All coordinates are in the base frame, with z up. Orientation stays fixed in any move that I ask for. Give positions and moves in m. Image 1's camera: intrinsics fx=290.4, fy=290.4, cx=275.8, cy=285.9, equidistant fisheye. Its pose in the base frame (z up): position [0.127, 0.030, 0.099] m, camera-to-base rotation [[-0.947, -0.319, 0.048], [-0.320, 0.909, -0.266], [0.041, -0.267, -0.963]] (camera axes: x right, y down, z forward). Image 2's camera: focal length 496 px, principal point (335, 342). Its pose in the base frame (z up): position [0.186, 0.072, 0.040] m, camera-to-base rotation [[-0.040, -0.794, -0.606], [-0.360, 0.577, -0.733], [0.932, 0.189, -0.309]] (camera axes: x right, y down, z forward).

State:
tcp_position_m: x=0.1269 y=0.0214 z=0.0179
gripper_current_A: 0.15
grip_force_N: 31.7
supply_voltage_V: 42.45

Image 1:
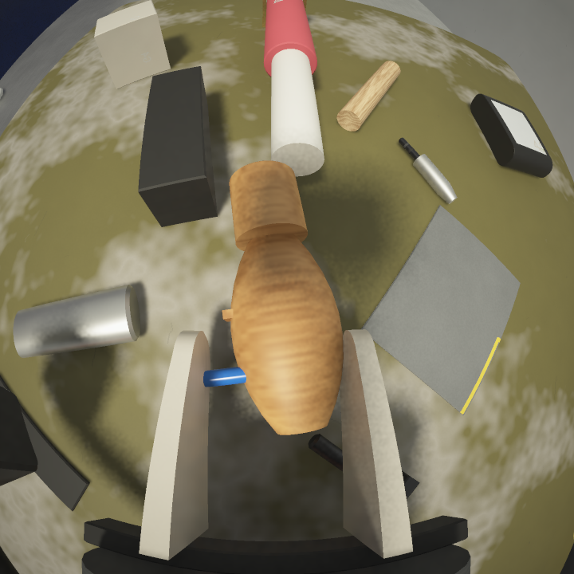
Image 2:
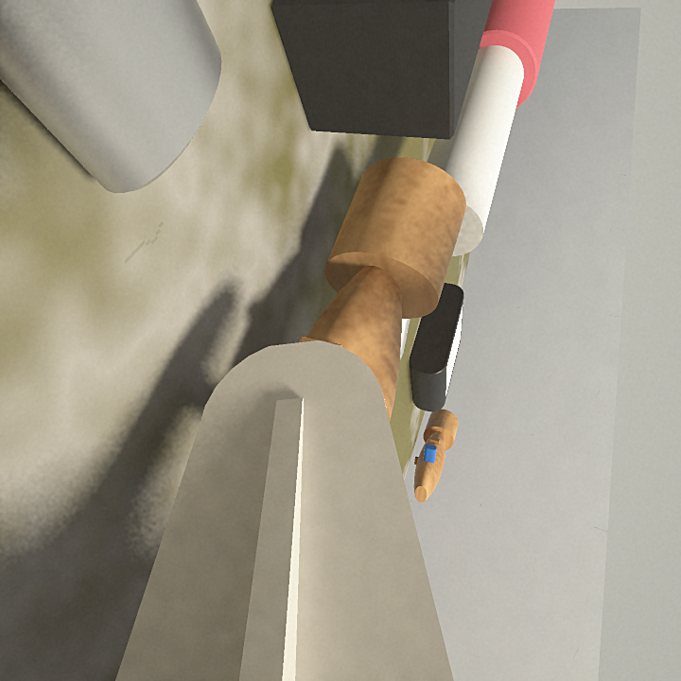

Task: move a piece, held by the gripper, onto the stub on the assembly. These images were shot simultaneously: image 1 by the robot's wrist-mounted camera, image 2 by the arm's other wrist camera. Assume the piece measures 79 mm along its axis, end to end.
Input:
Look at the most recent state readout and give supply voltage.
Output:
42.45 V

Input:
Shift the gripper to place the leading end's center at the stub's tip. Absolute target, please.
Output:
x=0.1173 y=0.0134 z=0.0236
